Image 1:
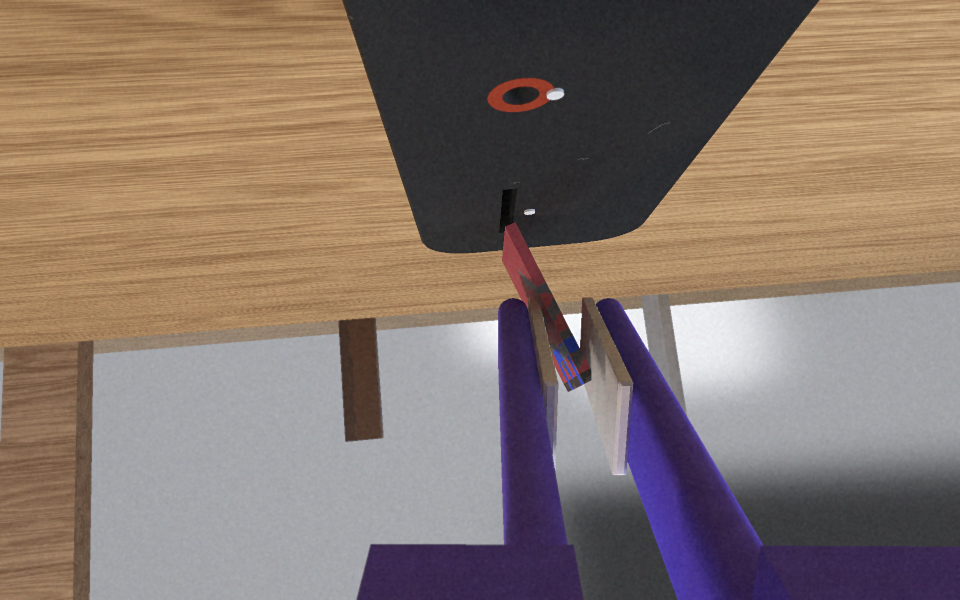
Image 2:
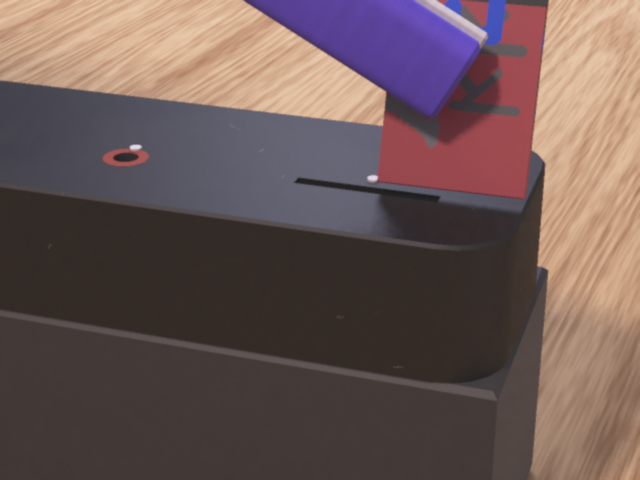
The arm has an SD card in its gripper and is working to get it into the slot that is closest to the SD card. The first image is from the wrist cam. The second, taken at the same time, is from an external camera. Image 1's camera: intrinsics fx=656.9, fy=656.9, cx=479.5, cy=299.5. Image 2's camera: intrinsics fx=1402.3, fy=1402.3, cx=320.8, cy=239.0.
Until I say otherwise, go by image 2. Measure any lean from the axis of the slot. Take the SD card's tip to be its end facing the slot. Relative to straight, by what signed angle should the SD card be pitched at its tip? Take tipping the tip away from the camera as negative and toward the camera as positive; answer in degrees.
-20°
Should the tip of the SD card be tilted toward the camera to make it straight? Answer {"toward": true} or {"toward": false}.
{"toward": false}
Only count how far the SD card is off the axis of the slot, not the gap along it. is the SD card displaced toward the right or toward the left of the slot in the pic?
toward the right
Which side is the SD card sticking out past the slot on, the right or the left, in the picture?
right
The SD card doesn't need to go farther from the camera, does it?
Yes, it does.
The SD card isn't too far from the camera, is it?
No, it isn't.
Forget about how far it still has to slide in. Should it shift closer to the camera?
No
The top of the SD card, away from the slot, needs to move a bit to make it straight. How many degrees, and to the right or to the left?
4° to the left
